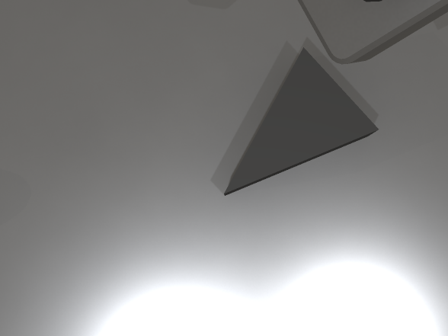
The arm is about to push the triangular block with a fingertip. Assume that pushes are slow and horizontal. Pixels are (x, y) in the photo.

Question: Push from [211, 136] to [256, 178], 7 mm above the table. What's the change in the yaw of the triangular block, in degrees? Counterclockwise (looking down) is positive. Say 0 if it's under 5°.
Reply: 32
